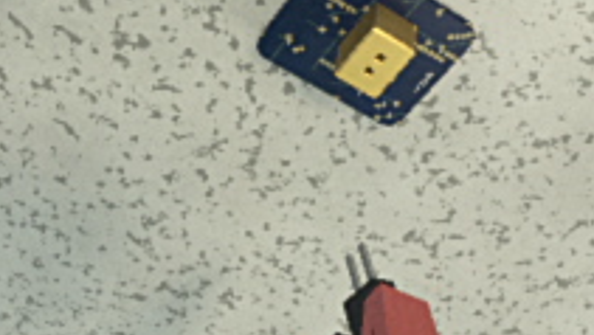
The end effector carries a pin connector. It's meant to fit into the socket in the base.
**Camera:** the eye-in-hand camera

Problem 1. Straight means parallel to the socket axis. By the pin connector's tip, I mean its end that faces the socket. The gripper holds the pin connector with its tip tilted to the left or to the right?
The tip is tilted to the left.
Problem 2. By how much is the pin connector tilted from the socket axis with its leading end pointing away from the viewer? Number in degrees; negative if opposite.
-11.8
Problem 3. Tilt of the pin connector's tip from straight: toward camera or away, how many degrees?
Toward, 11.8°
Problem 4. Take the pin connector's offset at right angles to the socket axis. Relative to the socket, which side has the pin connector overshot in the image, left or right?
Left
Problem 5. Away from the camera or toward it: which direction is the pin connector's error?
Away from the camera.
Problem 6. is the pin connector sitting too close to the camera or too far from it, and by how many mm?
too far from the camera, 18 mm
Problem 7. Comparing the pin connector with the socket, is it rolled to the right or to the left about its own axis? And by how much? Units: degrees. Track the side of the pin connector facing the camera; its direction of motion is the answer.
Can't tell exactly from this view: probably between 1.0° left and 30.0° right. A closer look or another angle would help.
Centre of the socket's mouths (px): (374,64)
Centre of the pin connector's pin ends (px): (355,250)
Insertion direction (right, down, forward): [-0.01, -0.58, 0.82]
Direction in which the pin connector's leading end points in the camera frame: [-0.29, -0.72, 0.63]
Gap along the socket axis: 28 mm
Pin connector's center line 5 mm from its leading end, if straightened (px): (353,273)
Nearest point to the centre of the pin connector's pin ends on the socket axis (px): (368,171)
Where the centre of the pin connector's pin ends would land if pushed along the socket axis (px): (362,141)
